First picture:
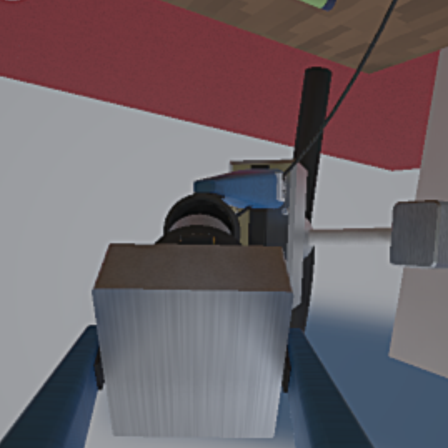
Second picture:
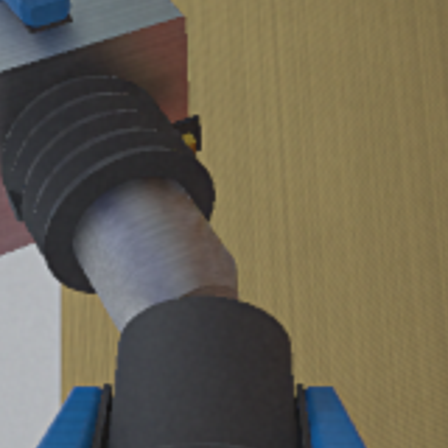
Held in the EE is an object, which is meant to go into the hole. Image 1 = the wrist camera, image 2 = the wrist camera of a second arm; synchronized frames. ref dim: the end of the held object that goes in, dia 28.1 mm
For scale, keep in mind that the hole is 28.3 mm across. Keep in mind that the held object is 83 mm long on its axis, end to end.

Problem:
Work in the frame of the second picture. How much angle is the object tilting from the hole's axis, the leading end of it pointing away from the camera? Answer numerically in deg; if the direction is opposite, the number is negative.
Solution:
2
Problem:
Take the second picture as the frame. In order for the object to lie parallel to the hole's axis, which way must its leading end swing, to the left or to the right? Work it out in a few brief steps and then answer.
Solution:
Leading end at (194, 322)
50 mm back along its center line: (95, 169)
If it were straight, that would be at (198, 159)
The difference has a component of 101.3 px to the left
At about 4.24 px/mm, that's 101.3 / 4.24 = 23.9 mm
Its back end leans asin(23.9 / 50) = 29° that way, so its leading end points to the right
Final answer: Left
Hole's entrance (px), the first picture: (201, 231)
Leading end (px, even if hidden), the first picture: (200, 236)
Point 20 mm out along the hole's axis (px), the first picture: (198, 230)
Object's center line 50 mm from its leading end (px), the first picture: (196, 305)
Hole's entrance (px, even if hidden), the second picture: (204, 351)
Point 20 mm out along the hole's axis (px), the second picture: (206, 275)
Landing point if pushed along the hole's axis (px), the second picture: (193, 351)
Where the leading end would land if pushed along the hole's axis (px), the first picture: (201, 236)
